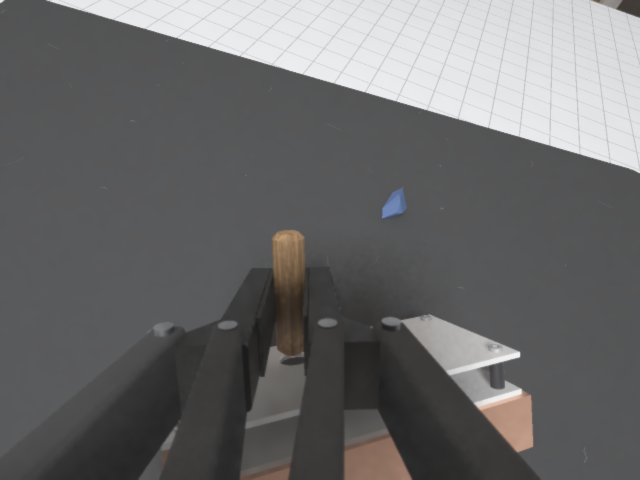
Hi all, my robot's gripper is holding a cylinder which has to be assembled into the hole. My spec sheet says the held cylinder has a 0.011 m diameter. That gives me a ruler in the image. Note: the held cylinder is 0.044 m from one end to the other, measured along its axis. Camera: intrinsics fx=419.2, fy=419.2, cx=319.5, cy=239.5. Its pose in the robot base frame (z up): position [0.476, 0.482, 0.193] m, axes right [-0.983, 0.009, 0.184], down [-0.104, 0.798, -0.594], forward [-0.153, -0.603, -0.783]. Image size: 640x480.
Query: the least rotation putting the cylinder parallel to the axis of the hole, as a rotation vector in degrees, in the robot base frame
[9, 3, 1]
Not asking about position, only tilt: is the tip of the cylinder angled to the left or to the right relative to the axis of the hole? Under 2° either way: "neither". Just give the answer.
left
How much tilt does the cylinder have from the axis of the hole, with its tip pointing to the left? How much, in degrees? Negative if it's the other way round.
3
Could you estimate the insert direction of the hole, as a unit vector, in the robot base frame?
[-0.21, 0.73, -0.65]
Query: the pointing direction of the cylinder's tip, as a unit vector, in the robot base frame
[-0.15, 0.62, -0.77]
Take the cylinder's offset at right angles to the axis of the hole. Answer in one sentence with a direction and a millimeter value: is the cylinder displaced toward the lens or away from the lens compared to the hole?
It is displaced 6.2 mm toward the lens.
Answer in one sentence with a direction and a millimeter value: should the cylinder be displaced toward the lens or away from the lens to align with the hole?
It should be displaced 6.2 mm away from the lens.
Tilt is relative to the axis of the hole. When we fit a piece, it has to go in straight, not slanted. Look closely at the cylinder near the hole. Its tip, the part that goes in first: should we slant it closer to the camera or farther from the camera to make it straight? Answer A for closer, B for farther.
A
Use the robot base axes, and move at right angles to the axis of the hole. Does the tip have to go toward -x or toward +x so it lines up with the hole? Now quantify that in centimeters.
-x, 0.11 cm
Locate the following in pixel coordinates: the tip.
(292, 350)
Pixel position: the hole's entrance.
(295, 358)
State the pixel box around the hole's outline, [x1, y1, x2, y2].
[279, 352, 310, 364]
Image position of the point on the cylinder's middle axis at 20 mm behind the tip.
(290, 299)
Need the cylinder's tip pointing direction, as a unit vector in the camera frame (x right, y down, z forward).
[0.02, 0.97, 0.25]
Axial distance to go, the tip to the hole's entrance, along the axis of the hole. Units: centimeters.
0.54 cm
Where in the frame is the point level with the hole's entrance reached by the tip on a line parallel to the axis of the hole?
(293, 365)
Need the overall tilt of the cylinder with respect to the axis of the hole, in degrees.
9°
